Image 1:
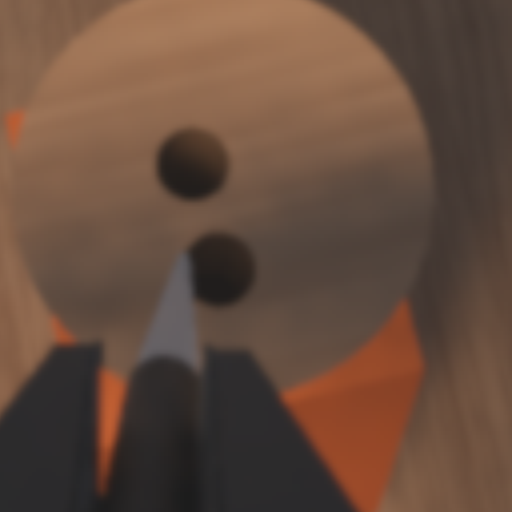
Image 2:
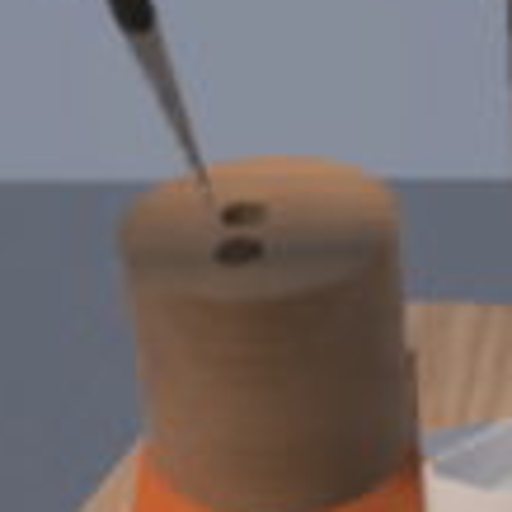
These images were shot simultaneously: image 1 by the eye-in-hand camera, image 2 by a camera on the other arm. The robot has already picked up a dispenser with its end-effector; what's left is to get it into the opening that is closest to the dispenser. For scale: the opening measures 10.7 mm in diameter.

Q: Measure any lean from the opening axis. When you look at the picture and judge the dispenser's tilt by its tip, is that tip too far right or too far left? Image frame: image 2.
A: The tip is too far right.
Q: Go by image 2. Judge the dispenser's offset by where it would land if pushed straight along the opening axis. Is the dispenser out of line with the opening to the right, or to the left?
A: left
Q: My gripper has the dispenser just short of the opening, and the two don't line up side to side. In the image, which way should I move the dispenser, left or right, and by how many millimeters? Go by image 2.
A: Right, 4.6 mm
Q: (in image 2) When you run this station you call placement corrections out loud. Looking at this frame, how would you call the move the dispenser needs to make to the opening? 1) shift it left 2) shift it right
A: 2
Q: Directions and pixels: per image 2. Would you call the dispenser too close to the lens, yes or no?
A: No
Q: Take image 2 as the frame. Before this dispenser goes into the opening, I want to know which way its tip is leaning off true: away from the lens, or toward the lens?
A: Away from the lens
